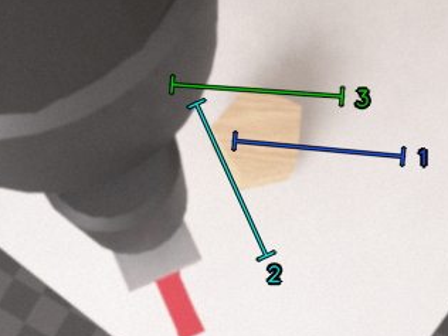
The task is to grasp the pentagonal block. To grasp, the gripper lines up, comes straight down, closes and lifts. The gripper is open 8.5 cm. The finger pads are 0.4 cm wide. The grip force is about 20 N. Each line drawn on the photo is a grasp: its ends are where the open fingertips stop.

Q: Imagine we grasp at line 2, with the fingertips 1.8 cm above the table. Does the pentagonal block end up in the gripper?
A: No.
